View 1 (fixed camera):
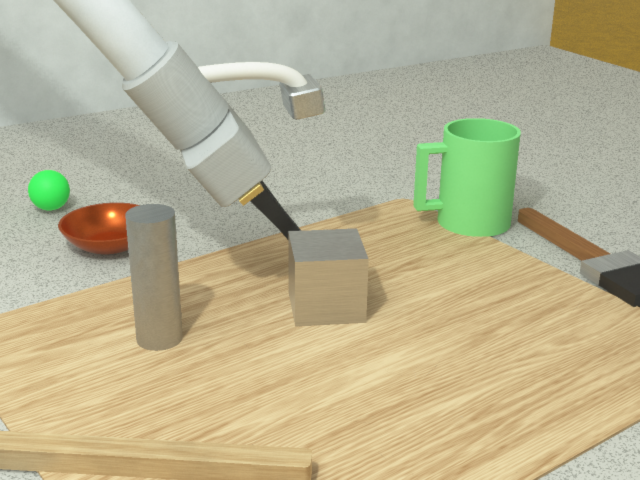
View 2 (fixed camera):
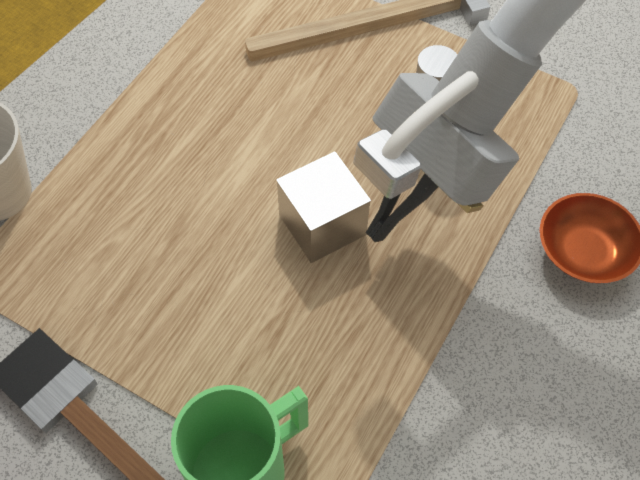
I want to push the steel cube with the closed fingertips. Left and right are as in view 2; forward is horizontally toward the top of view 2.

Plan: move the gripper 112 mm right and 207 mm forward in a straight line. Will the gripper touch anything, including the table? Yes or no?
Yes
